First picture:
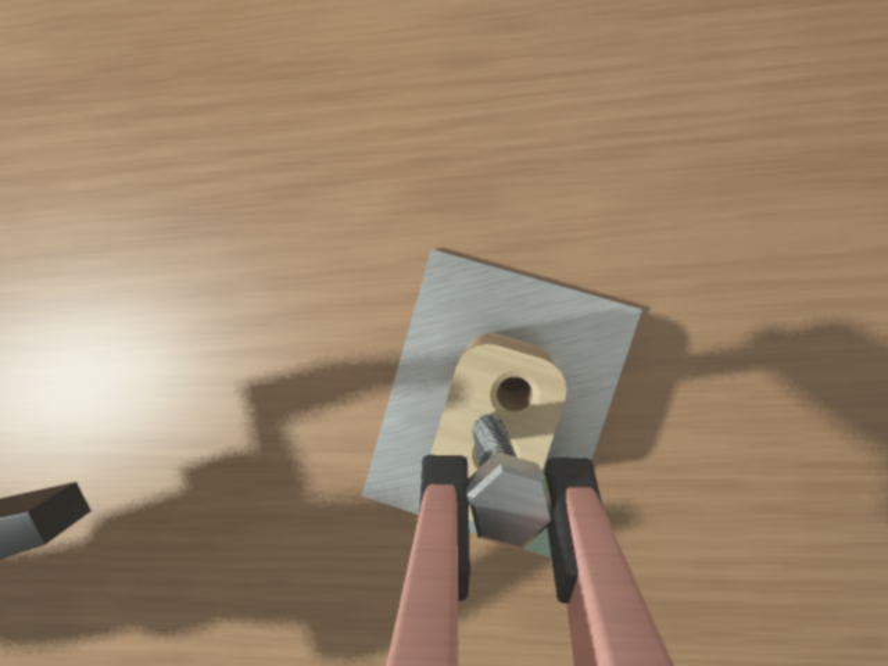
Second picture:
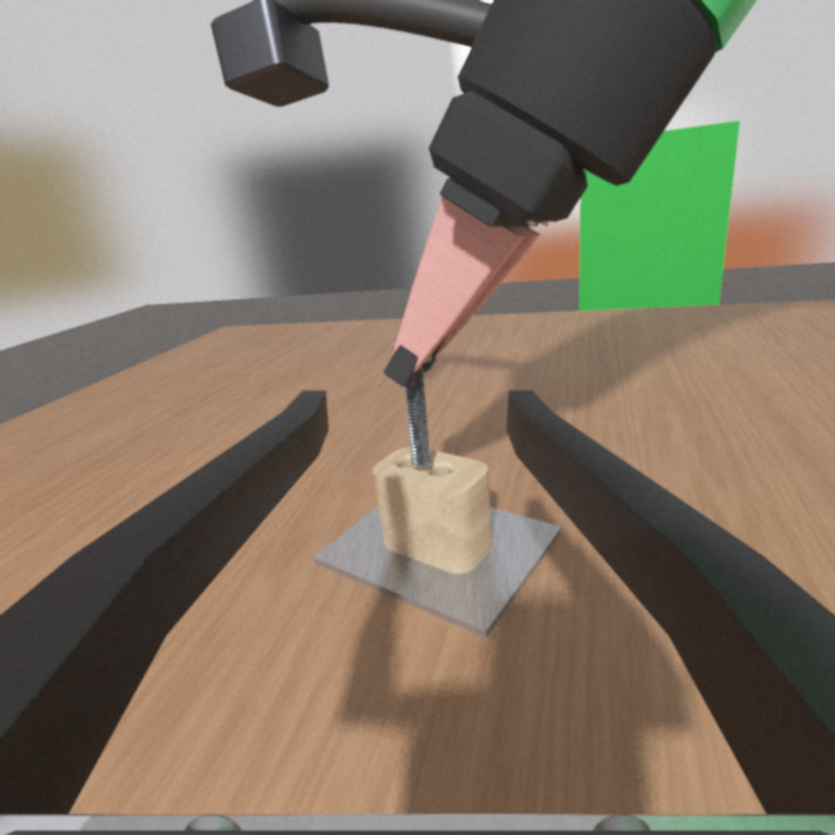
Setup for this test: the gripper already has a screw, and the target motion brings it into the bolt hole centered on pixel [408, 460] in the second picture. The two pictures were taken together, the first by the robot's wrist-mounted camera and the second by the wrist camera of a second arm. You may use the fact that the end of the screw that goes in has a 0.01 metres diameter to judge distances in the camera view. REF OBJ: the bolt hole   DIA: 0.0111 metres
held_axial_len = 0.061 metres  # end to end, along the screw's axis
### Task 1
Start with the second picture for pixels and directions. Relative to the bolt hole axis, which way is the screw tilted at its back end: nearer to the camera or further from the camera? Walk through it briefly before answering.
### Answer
If it were straight, the screw would be seen about 62° from end-on
It's seen about 67° from end-on
Its back end leans 67 - 62 = 5° further from the camera, so its tip points nearer to the camera
Answer: Further
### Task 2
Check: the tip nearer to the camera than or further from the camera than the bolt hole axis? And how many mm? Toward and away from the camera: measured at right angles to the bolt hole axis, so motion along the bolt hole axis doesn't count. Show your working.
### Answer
Tip at (421, 464), bolt hole at (408, 460)
Gap along the axis ≈ 2.9 mm
Pushed straight in, it lands at (421, 469)
Its miss has a component of 10.6 px nearer to the camera
Scale that way ≈ 0.94 px/mm
Offset = 10.6 / 0.94 = 11.3 mm
Answer: 11.3 mm nearer
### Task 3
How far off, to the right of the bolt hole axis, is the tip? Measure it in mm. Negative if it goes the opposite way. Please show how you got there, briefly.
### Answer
Tip at (421, 464), bolt hole at (408, 460)
Gap along the axis ≈ 2.9 mm
Pushed straight in, it lands at (421, 469)
Its miss has a component of 12.5 px to the right
Scale that way ≈ 1.98 px/mm
Offset = 12.5 / 1.98 = 6.3 mm
Answer: 6.3
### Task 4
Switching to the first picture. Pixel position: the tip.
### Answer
(488, 429)
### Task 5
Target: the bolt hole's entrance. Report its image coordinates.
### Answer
(514, 395)
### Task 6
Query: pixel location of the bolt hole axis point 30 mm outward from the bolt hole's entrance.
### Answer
(517, 418)
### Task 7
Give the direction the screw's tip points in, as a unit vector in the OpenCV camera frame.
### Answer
[0.01, -0.10, 0.99]
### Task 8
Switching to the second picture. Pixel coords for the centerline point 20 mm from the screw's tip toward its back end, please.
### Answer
(418, 426)
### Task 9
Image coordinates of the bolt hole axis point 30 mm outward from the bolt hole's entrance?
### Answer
(401, 407)
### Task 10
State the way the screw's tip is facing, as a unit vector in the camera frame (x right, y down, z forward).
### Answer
[0.08, 0.95, 0.31]
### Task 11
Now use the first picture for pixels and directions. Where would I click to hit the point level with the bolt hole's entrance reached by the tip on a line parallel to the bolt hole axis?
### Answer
(488, 427)
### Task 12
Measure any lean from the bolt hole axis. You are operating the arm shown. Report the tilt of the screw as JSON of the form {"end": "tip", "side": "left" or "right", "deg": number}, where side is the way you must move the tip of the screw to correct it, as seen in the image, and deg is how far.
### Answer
{"end": "tip", "side": "right", "deg": 6}
